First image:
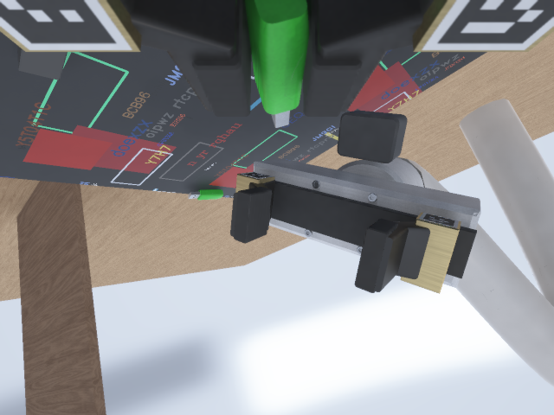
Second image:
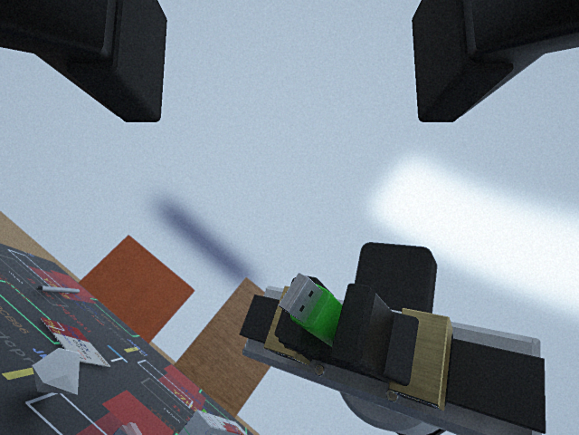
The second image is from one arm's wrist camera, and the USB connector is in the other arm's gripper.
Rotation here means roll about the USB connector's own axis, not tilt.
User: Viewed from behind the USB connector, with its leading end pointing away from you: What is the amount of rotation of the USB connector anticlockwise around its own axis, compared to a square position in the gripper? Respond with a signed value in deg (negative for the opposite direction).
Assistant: 17
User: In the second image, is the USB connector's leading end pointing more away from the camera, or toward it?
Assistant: toward
